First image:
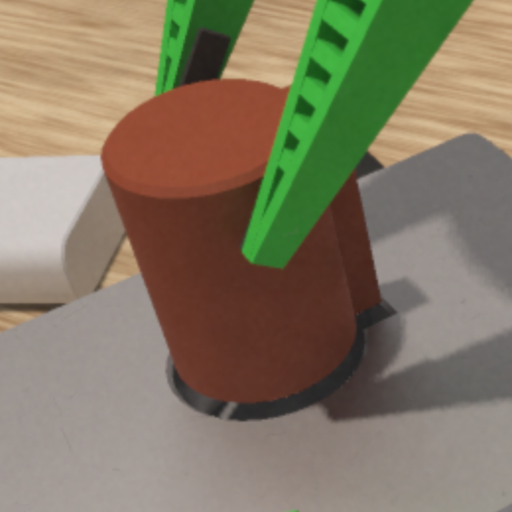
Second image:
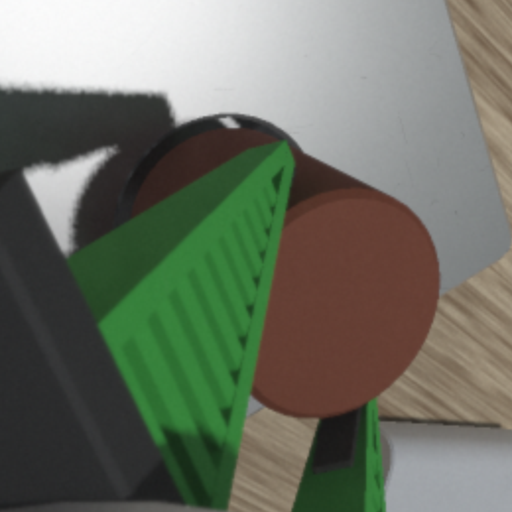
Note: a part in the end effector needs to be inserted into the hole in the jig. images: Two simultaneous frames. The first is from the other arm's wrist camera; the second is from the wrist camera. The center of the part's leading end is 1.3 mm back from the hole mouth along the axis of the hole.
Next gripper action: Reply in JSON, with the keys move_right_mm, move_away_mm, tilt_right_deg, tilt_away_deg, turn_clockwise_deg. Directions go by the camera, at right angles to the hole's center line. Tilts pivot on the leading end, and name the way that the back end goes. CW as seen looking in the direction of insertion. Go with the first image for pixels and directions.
{"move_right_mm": -0.1, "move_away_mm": 0.0, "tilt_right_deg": 0, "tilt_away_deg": 0, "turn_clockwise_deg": 0}
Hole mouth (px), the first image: [267, 349]
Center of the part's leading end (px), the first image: [266, 343]
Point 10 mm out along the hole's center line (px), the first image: [254, 305]
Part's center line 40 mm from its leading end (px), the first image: [209, 149]
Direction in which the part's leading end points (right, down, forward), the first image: [0.10, 0.70, 0.71]
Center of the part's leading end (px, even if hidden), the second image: [223, 220]
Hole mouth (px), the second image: [221, 218]
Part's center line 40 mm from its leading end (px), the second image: [331, 299]
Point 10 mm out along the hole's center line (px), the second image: [244, 235]
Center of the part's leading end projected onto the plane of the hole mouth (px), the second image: [221, 218]
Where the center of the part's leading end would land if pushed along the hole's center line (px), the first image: [268, 349]

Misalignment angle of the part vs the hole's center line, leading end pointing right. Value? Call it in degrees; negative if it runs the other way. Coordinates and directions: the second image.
0

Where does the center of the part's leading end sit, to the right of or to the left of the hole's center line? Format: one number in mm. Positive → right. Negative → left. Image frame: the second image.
-0.1
